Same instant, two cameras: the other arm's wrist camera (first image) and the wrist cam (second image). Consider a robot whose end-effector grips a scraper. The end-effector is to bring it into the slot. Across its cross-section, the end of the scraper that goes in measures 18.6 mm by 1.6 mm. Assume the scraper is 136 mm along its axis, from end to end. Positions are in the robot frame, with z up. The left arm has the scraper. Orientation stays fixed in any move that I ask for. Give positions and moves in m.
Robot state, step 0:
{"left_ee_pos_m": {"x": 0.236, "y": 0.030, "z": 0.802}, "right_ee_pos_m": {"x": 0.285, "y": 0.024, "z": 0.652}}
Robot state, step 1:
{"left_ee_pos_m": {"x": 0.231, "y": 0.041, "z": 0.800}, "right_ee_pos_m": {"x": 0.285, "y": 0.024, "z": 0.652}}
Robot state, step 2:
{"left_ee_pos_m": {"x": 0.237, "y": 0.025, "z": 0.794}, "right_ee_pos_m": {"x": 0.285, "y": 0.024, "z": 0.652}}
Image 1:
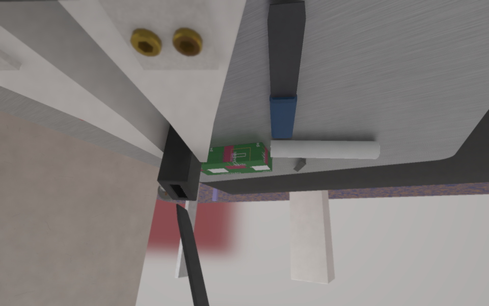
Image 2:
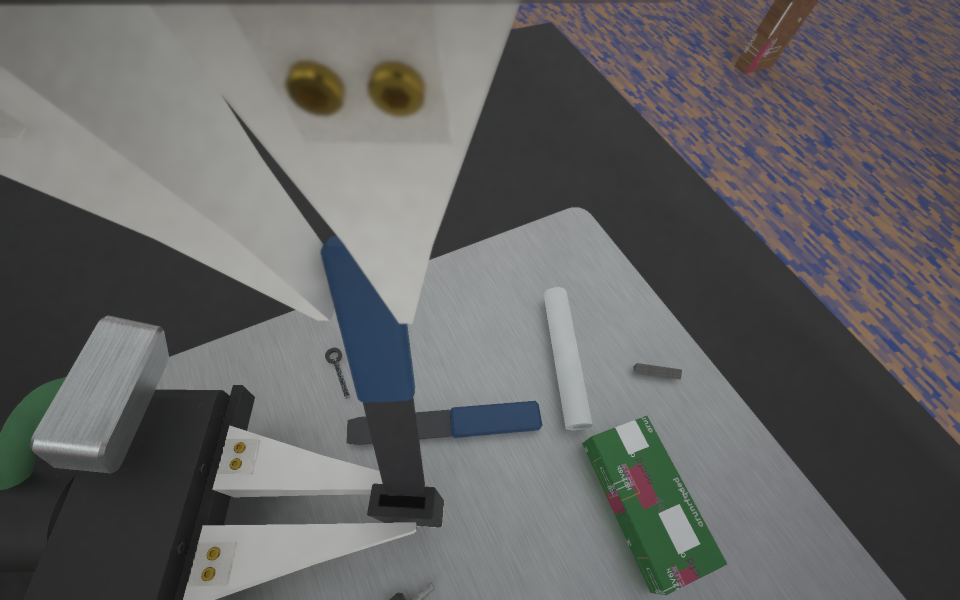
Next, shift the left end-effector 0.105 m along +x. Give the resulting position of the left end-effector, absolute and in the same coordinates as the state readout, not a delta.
{"x": 0.342, "y": 0.025, "z": 0.794}

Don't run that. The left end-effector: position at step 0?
{"x": 0.236, "y": 0.030, "z": 0.802}
